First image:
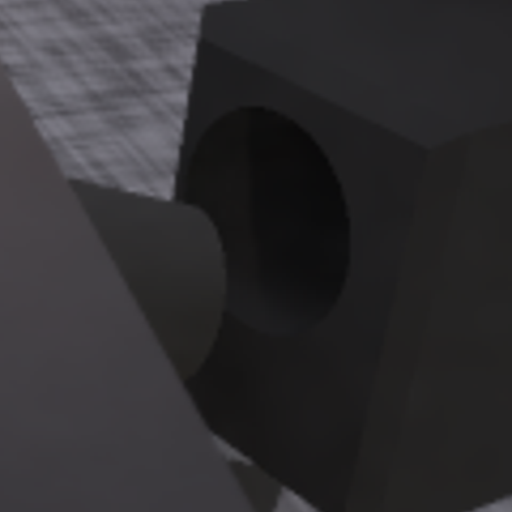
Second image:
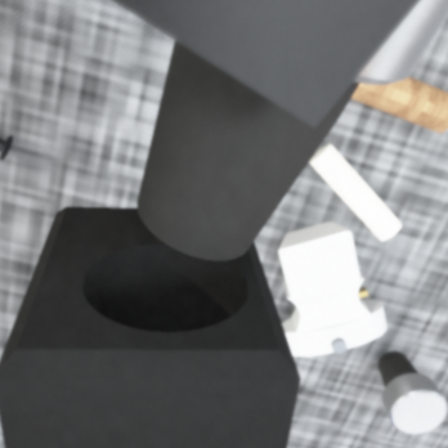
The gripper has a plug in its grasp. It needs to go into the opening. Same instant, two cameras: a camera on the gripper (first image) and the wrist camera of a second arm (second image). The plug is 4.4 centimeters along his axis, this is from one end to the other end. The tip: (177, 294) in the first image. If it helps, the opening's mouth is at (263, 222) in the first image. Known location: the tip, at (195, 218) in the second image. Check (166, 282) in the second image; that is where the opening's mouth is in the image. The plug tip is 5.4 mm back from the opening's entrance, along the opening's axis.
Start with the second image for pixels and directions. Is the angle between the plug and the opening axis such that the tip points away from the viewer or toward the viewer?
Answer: Away
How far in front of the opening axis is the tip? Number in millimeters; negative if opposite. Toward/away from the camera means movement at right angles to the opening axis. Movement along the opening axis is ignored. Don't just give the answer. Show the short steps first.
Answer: The second image: tip at (195, 218), opening at (166, 282)
The first image: tip at (177, 294), opening at (263, 222)
Let g be the gap along the axis, d the offset away from the second image's camera, and s the offset to the right in the second image
s ≈ 3.6 mm
In the second image it looks 9.1 mm out along the axis: 0.85 g + 0.52 d - 0.02 s = 9.1
In the first image it looks 4.8 mm across the axis (down is positive): 0.79 d - 0.61 s = 4.8
Solving: g = 5.4 mm, d = 8.9 mm
=> -8.9
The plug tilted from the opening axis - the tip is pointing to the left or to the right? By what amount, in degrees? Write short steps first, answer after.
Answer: Tip at (195, 218)
10 mm back along its center line: (222, 159)
If it were straight, that would be at (199, 149)
The difference has a component of 22.4 px to the right
At about 7.63 px/mm, that's 22.4 / 7.63 = 2.9 mm
Its rear end leans asin(2.9 / 10) = 17° that way, so its tip points to the left
=> 17° left
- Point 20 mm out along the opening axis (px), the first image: (95, 263)
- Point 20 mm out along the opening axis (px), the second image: (171, 132)
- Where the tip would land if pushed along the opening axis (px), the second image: (193, 252)
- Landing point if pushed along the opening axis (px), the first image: (219, 283)
